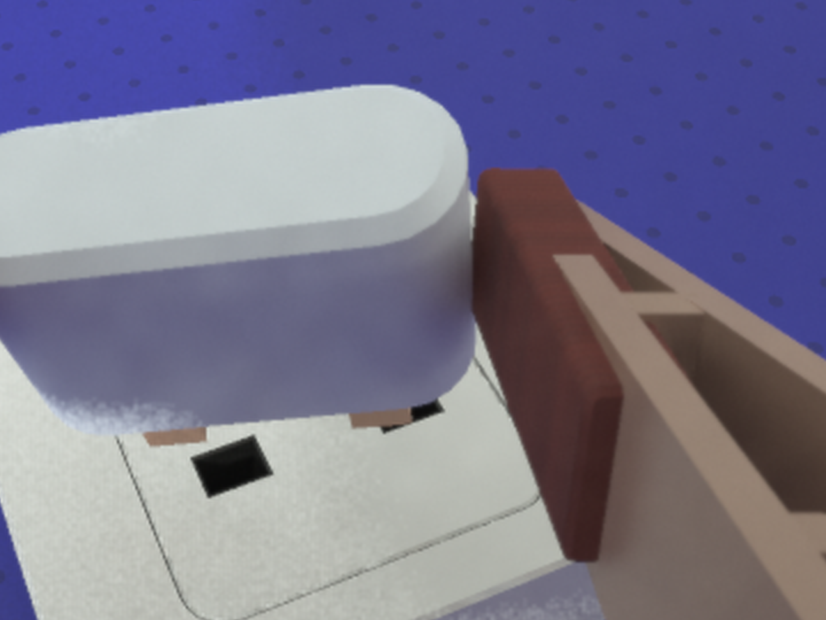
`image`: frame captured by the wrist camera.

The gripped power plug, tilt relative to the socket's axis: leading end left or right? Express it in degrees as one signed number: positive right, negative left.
8

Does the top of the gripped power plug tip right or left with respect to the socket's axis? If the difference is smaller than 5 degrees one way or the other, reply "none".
left

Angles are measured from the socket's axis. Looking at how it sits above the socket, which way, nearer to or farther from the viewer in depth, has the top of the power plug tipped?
Toward the viewer

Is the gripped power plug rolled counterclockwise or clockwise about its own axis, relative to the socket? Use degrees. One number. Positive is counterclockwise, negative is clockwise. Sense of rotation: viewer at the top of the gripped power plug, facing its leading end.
-22

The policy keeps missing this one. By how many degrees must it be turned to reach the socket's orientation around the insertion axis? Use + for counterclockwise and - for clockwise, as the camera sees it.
22°

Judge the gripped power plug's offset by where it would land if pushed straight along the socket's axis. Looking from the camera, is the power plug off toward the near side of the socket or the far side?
Near side

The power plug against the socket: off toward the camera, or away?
toward the camera

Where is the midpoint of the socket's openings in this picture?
(318, 434)

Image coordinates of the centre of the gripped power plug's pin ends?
(279, 420)

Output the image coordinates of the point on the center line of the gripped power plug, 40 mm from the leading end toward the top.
(207, 227)

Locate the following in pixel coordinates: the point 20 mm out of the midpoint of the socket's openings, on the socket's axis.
(323, 331)

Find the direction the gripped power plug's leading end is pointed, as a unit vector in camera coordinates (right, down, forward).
[0.18, 0.52, 0.83]

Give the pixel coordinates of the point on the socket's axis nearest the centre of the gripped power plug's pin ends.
(321, 379)

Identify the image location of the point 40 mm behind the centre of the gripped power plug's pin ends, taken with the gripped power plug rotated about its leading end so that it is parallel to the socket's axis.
(279, 161)

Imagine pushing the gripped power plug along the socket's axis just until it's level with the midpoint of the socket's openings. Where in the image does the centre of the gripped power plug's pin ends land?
(279, 474)
